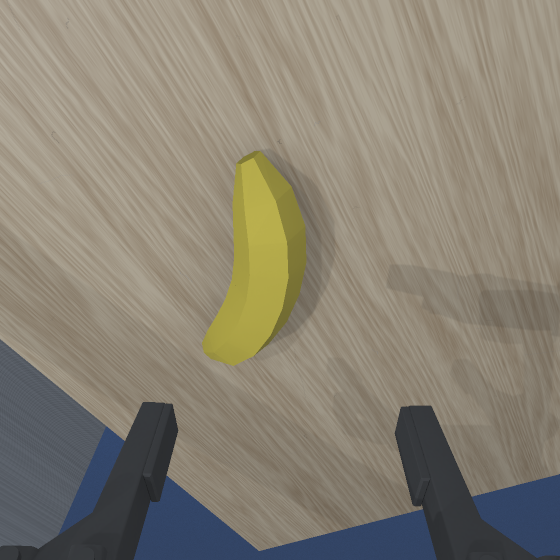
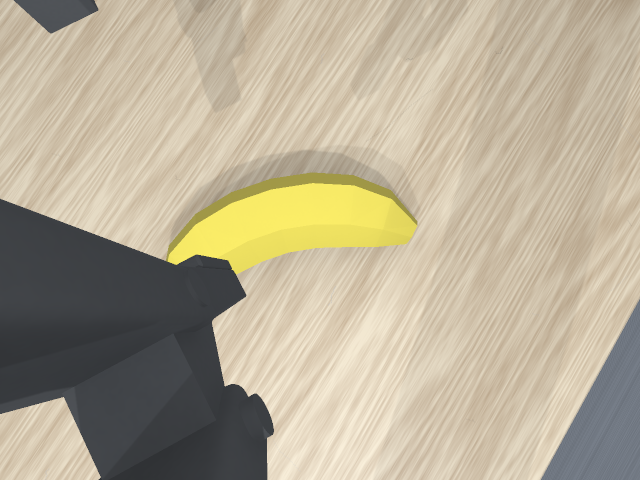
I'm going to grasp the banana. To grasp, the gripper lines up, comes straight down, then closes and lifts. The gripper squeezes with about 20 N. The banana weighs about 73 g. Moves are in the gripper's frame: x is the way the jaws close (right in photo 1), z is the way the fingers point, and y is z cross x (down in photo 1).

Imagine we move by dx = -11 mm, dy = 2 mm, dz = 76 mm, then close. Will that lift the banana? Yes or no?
No

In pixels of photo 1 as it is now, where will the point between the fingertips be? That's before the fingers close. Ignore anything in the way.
(261, 280)

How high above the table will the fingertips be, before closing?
35 mm
